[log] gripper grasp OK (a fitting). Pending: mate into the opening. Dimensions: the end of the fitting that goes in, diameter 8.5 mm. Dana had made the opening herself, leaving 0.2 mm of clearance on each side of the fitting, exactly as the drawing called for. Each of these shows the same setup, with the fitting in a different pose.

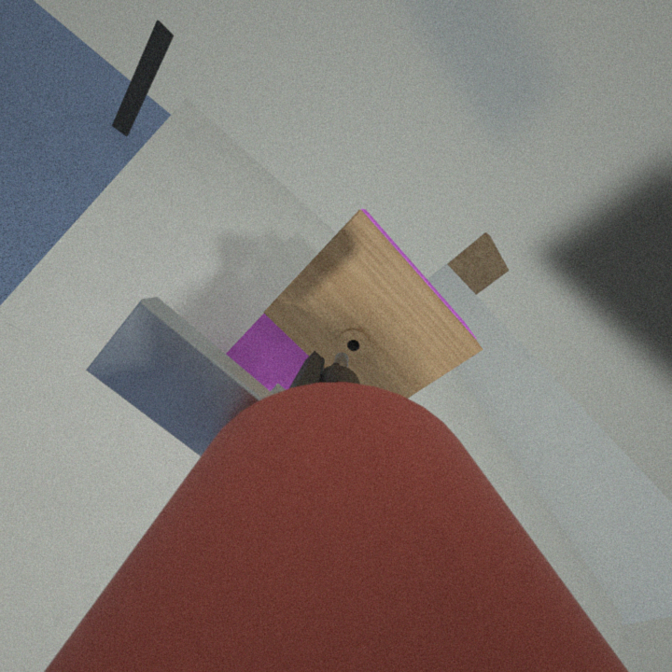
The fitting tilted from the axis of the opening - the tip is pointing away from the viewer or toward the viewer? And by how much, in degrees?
5° away
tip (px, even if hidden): [341, 358]
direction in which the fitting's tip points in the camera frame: [0.09, -0.33, 0.94]

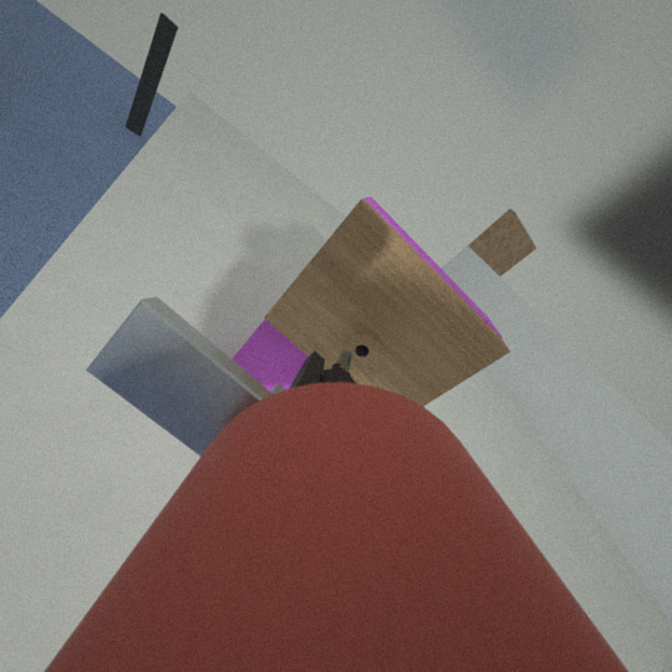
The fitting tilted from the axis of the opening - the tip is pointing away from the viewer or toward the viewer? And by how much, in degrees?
2° away
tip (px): [346, 356]
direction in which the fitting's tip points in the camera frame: [0.20, -0.41, 0.89]

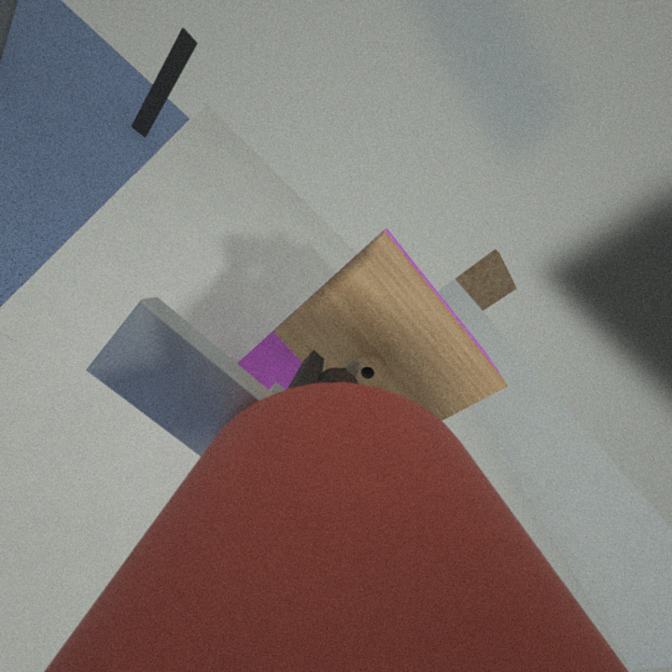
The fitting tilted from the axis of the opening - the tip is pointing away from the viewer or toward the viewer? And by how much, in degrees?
6° away
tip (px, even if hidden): [354, 366]
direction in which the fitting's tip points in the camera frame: [0.30, -0.23, 0.93]

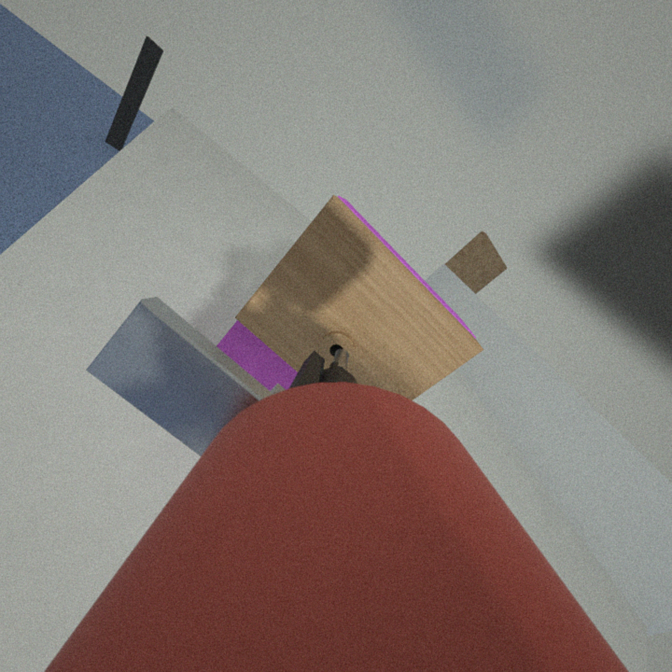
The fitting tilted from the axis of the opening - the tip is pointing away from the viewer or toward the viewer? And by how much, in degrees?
1° toward
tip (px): [342, 354]
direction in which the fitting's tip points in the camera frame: [0.12, -0.42, 0.90]

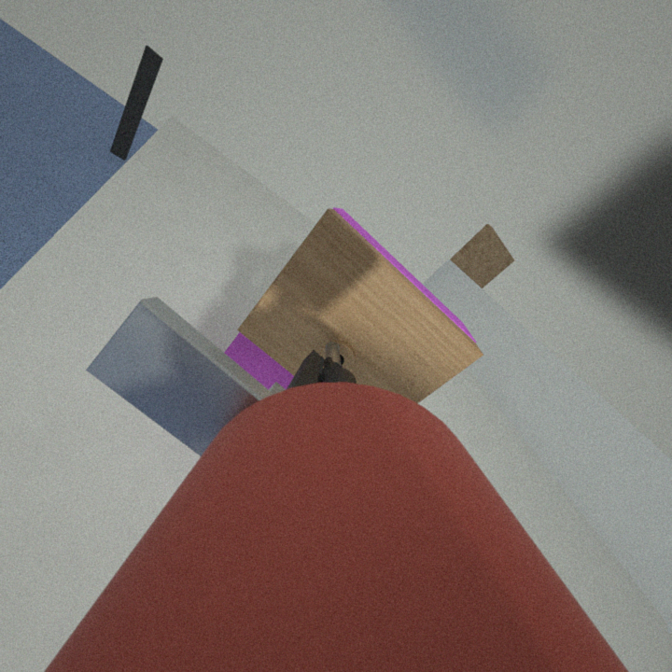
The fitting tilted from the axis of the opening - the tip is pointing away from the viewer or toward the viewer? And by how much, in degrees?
4° toward
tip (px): [332, 347]
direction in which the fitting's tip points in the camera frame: [-0.03, -0.52, 0.86]

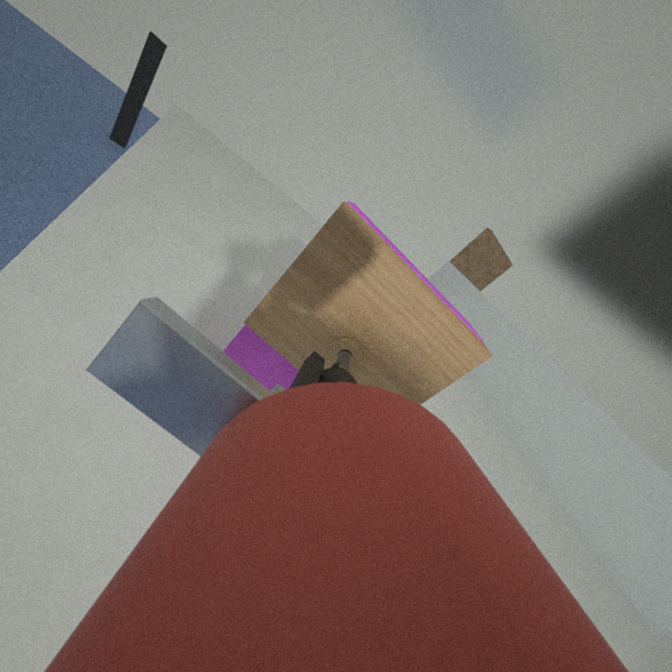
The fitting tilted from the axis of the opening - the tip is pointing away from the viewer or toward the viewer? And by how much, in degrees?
0°
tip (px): [344, 356]
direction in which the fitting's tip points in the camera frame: [0.17, -0.39, 0.90]

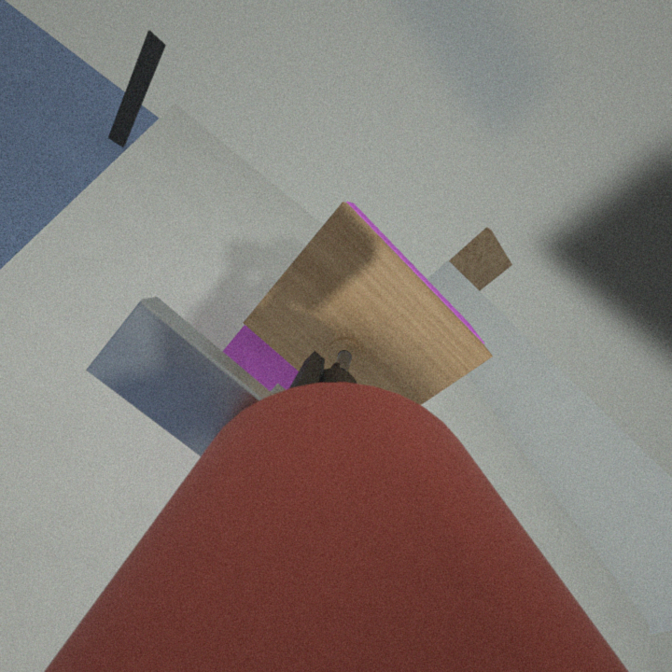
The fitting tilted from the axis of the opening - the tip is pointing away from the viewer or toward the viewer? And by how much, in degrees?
0°
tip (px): [344, 356]
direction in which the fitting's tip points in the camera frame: [0.17, -0.39, 0.90]

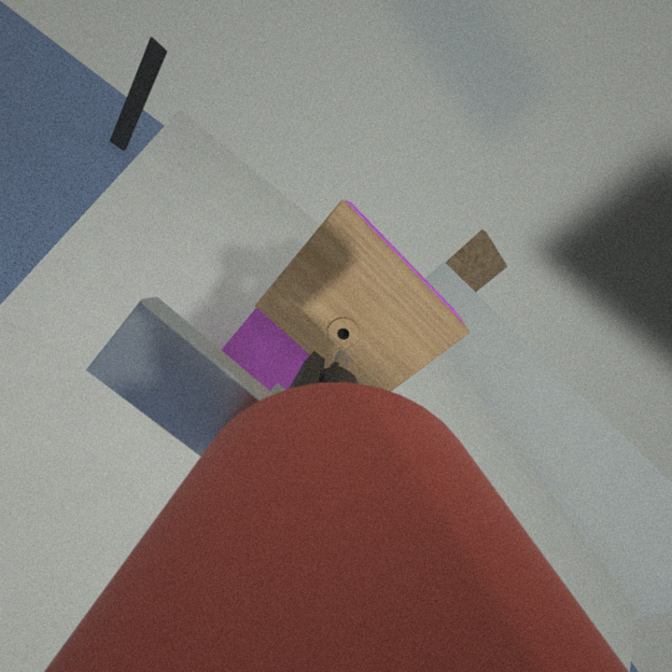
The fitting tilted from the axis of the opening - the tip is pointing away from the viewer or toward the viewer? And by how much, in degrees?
1° away
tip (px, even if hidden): [342, 356]
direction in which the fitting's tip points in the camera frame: [0.11, -0.38, 0.92]
